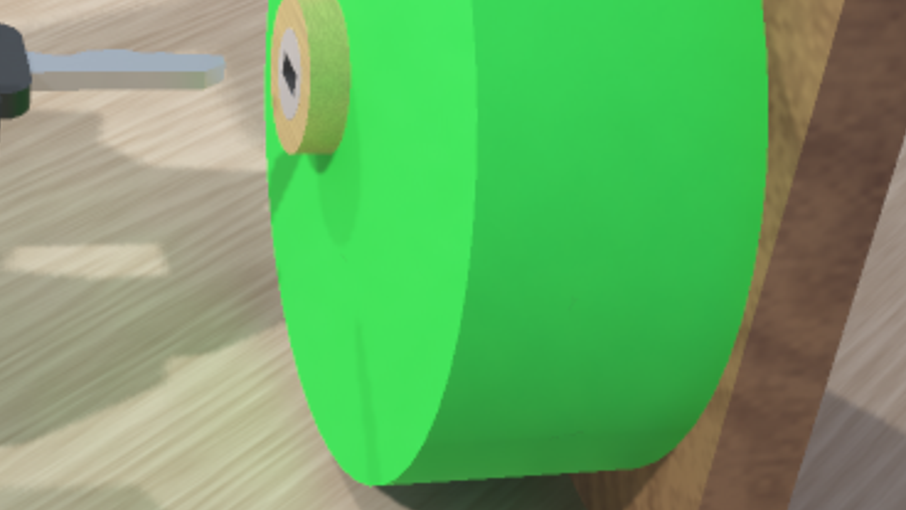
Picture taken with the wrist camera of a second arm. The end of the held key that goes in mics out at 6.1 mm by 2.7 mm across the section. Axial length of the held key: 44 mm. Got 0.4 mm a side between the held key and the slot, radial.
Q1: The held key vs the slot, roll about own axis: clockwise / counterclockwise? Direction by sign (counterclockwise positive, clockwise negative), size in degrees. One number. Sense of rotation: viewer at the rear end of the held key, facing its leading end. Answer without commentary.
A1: -1
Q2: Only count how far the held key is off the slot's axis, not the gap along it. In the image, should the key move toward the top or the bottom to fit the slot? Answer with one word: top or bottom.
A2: bottom
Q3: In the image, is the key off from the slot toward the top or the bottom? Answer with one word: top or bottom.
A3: top
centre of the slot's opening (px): (289, 74)
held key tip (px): (222, 68)
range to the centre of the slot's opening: 26.7 cm
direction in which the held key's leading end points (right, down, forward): [0.96, -0.02, 0.29]
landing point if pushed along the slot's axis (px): (290, 68)
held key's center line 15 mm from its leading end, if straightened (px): (108, 69)
